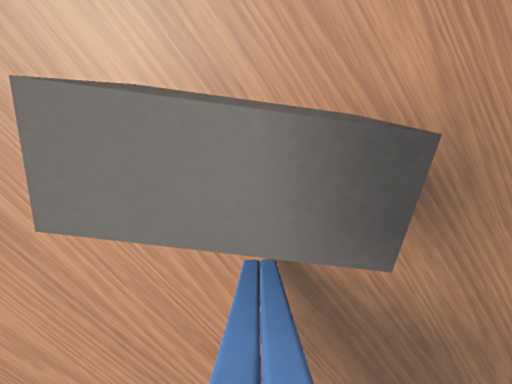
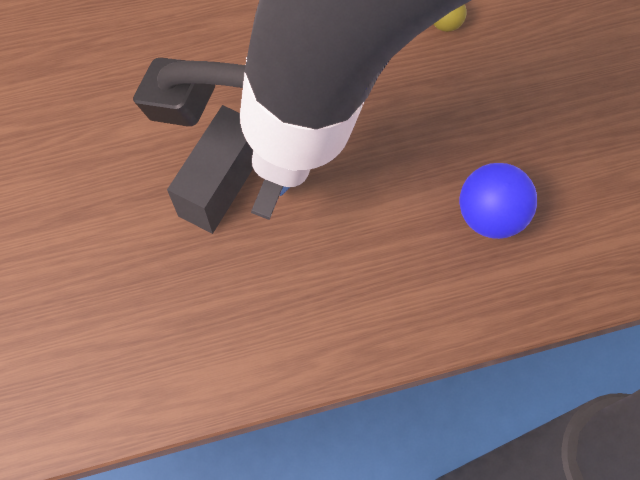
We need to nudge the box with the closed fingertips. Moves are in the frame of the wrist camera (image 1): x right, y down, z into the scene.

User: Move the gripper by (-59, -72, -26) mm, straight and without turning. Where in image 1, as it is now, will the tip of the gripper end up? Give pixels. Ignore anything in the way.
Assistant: (58, 45)

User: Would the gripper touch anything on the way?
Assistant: Yes.

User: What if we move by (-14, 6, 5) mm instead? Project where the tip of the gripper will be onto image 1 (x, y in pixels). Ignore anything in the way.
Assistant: (224, 280)

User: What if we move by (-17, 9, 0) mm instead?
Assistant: (217, 291)

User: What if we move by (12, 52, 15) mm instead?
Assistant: (285, 377)
